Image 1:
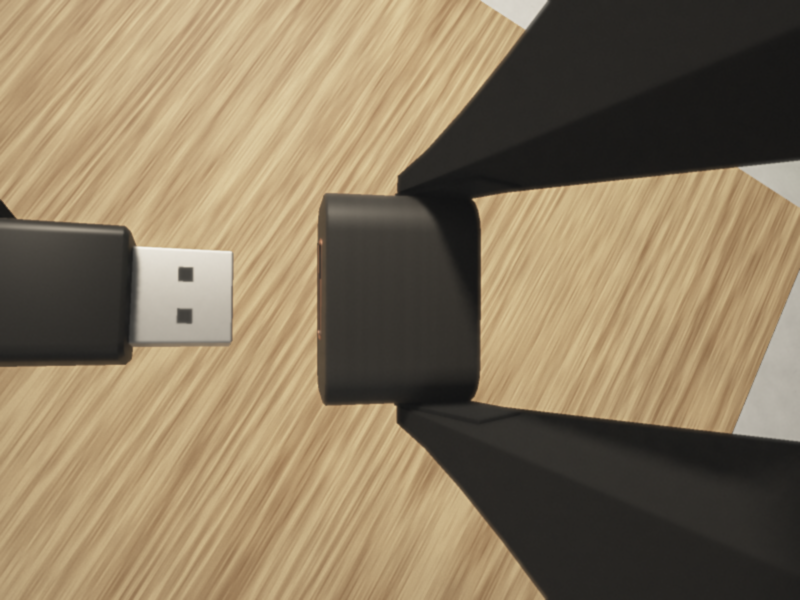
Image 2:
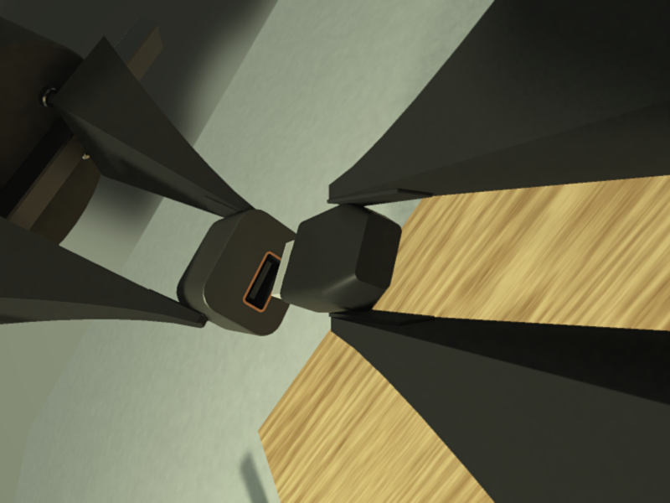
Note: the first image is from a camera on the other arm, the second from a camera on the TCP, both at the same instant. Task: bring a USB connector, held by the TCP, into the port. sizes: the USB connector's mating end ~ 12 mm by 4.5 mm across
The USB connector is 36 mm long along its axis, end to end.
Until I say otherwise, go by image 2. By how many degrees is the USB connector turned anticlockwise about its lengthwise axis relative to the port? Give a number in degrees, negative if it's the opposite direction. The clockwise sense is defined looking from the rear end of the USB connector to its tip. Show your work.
Across its tip, its midline runs from (280, 298) to (295, 245)
Matched to the port, that would run from (275, 296) to (299, 248)
So it's rolled about 11° anticlockwise
Final answer: 11
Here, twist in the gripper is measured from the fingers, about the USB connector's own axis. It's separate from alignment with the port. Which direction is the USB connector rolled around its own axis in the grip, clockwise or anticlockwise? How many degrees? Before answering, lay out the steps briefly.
Across its tip, its midline runs from (280, 298) to (295, 245)
Square in the fingers, that would run from (289, 300) to (286, 244)
So it's rolled about 20° clockwise
Final answer: Clockwise, 20°
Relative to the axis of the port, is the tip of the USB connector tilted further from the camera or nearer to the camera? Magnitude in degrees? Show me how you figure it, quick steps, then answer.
Tip at (287, 271)
30 mm back along its center line: (359, 255)
If it were straight, that would be at (381, 266)
The difference has a component of 20.1 px nearer to the camera
At about 4.8 px/mm, that's 20.1 / 4.8 = 4.2 mm
Its rear end leans asin(4.2 / 30) = 8° that way, so its tip points further from the camera
Final answer: Further, 8°
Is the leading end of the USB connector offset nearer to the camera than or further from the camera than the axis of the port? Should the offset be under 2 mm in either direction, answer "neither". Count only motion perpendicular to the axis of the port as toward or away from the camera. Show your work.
Image 2: tip at (287, 271), port at (265, 281)
Image 1: tip at (232, 299), port at (320, 289)
Let g be the gap along the axis, d the offset away from image 2's camera, and s the offset downward in image 2
s ≈ -2.0 mm
In image 2 it looks 4.8 mm out along the axis: 0.46 g + 0.89 d + 0.02 s = 4.8
In image 1 it looks 11.4 mm out along the axis: 1.0 g + 0.05 d + 0.03 s = 11.4
Solving: g = 11.5 mm, d = -0.5 mm
Final answer: neither
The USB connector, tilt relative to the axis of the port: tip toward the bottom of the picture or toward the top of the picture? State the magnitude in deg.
Down, 4°
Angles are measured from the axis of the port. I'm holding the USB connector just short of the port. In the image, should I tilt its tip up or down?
Up
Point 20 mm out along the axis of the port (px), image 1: (166, 288)
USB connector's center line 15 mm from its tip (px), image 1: (103, 296)
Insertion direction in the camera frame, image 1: [0.98, 0.00, 0.20]
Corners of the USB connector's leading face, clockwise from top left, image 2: (286, 242), (304, 249), (289, 301), (270, 295)
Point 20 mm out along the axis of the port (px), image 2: (311, 280)
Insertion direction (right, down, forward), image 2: [-0.59, 0.06, 0.81]
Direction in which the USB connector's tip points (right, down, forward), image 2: [-0.46, 0.12, 0.88]
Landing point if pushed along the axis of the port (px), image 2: (263, 273)
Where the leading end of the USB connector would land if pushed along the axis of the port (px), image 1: (320, 299)
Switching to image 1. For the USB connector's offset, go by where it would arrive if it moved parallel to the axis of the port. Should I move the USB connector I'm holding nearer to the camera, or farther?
I should move it farther.
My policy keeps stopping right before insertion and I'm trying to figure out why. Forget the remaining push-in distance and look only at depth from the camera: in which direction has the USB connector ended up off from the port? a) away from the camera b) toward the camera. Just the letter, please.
b
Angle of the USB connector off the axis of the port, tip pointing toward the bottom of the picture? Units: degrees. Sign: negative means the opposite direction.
1
